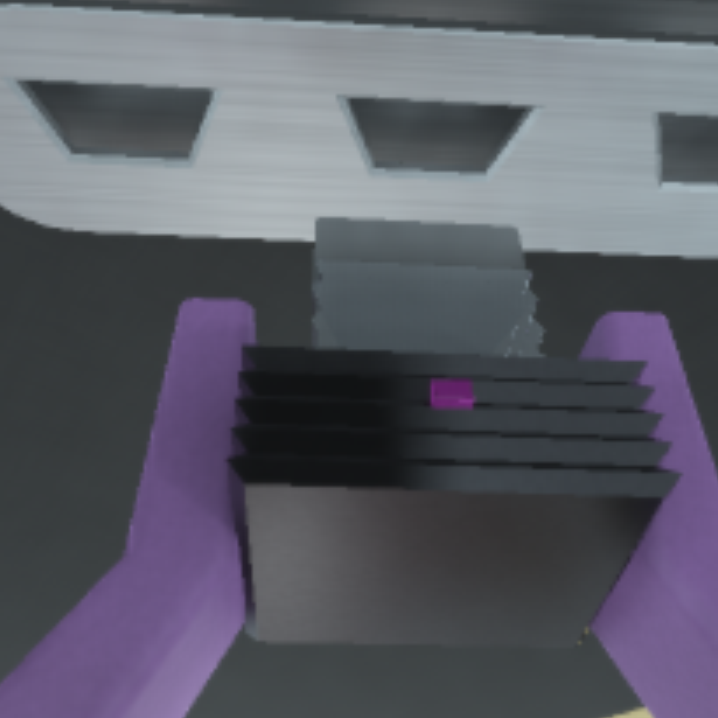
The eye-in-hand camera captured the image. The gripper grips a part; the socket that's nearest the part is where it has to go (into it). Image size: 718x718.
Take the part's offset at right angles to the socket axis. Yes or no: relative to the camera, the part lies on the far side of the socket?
No

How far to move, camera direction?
3.2 mm away from the camera.

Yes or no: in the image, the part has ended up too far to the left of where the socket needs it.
Yes

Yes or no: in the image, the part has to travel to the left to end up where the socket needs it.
No

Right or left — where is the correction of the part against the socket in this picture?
Right

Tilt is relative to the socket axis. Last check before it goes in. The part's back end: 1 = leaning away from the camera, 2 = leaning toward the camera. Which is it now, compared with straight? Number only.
2

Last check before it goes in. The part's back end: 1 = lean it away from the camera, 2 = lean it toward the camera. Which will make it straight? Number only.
1
